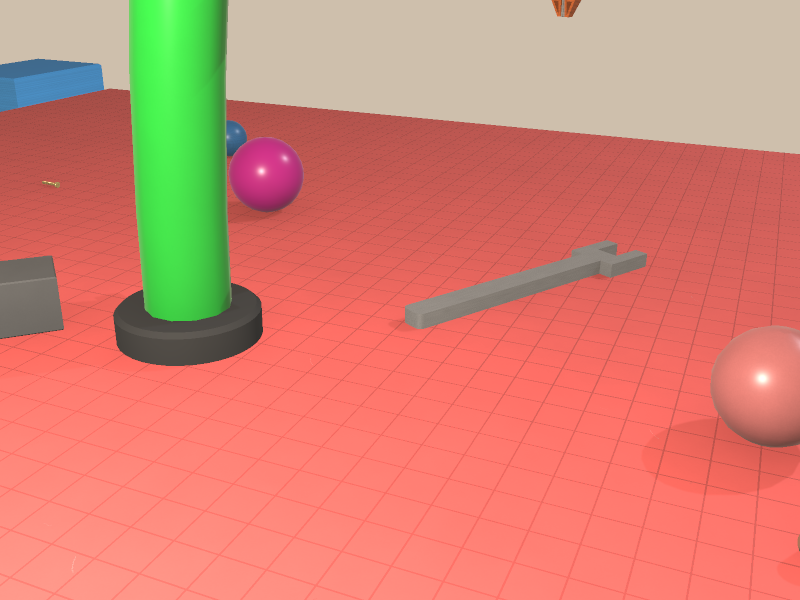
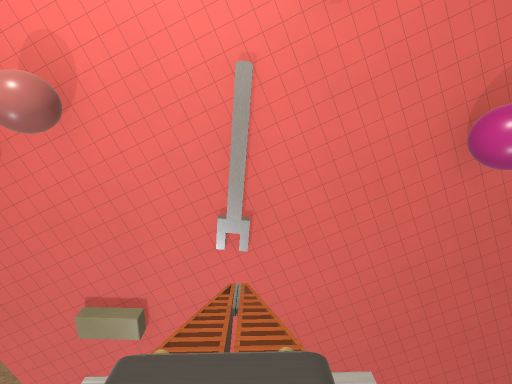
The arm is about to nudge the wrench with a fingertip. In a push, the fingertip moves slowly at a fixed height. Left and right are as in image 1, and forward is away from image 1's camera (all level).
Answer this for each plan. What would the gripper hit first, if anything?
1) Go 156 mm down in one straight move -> Nothing
